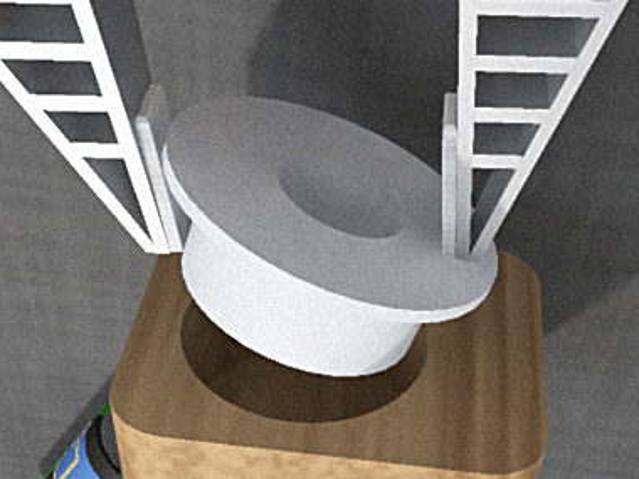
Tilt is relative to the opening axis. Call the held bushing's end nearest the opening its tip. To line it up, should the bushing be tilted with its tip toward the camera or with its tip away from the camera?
Tilt it 5° with its tip away from the camera.
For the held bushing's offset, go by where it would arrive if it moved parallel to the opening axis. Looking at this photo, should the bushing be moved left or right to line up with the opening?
It should be moved right.
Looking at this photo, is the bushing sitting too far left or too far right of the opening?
It's sitting too far left.
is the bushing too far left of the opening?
yes
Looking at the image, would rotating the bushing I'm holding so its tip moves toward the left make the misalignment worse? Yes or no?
Yes
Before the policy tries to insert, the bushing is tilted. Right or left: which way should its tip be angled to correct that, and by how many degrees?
Right, 17 degrees
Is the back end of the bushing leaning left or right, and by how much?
Right, 17°
